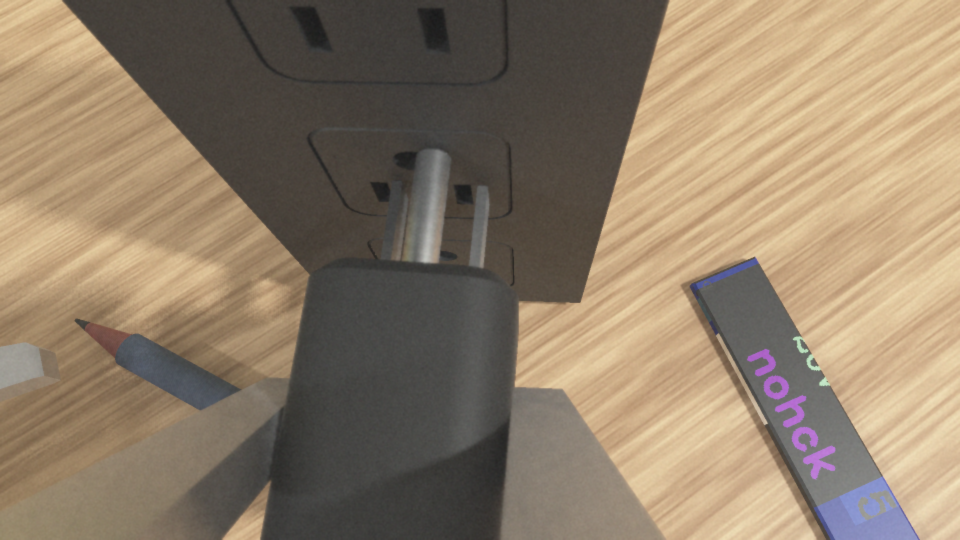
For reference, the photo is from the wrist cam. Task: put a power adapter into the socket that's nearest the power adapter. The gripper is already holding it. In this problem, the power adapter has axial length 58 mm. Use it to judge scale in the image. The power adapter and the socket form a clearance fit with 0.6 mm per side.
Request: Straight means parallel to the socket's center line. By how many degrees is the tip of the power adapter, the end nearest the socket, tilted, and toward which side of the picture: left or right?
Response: 2° to the right
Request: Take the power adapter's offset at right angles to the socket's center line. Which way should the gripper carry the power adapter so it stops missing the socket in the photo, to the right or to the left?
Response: It should carry it to the left.
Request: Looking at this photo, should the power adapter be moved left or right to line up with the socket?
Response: It should be moved left.
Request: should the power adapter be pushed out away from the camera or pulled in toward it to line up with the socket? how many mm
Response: pushed out away from the camera, 3.1 mm
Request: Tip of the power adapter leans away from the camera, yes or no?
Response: Yes
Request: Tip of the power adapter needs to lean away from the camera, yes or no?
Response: No
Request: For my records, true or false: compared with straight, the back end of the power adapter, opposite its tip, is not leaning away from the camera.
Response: True
